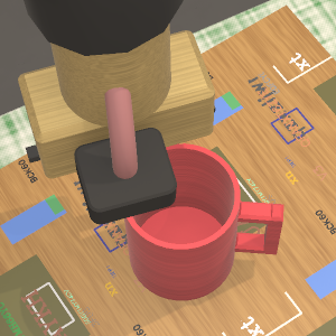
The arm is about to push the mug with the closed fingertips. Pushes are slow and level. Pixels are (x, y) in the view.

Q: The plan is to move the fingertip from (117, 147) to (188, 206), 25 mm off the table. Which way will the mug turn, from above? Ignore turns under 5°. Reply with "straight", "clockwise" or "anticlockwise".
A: clockwise
